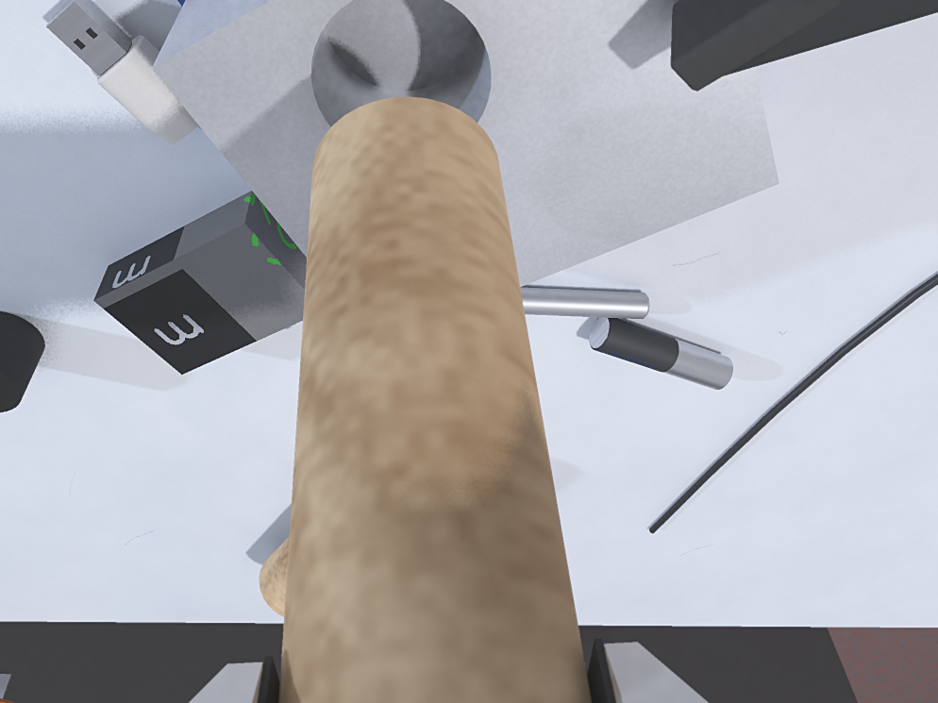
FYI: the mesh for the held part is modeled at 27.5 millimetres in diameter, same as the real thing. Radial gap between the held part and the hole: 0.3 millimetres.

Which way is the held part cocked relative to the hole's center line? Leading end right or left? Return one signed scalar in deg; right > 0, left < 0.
-1

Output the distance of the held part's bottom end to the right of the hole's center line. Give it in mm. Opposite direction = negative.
1

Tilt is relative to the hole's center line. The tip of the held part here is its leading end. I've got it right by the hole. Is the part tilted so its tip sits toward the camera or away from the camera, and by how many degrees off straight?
Tip toward the camera, 7°

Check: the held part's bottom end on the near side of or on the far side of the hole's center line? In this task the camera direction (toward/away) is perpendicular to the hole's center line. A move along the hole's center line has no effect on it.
Far side

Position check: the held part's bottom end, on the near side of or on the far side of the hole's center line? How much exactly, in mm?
Far side, 7 mm
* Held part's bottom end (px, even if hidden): (406, 170)
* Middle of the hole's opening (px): (402, 82)
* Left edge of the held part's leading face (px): (327, 171)
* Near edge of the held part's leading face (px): (406, 101)
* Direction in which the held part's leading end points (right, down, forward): [-0.08, -0.79, 0.60]
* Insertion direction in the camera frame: [-0.06, -0.72, 0.69]

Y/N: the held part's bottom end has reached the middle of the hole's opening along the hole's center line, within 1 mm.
No
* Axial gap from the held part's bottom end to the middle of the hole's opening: 15 mm
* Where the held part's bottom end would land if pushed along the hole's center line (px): (405, 120)
